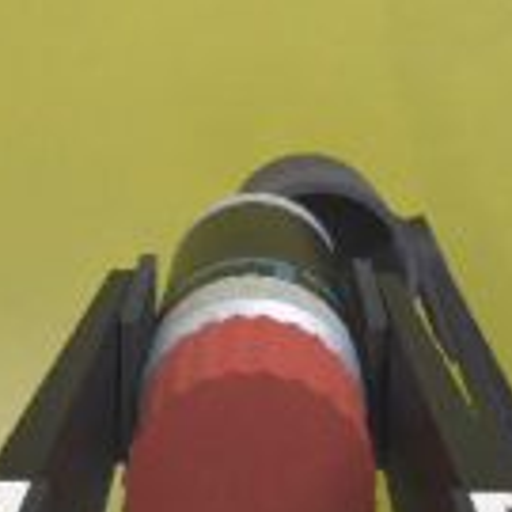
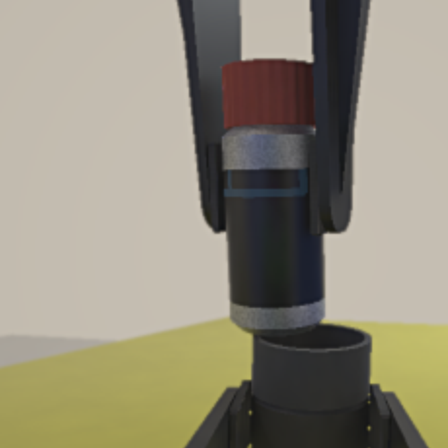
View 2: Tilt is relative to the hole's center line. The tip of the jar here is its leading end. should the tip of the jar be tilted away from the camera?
no
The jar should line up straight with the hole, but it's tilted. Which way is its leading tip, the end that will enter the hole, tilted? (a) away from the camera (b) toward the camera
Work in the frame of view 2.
a
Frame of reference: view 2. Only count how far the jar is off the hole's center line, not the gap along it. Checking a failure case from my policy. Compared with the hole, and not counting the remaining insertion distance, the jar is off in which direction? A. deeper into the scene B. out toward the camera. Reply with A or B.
A
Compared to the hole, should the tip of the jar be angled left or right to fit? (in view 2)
Left.
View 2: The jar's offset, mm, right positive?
-7.3 mm
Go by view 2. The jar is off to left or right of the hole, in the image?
Left
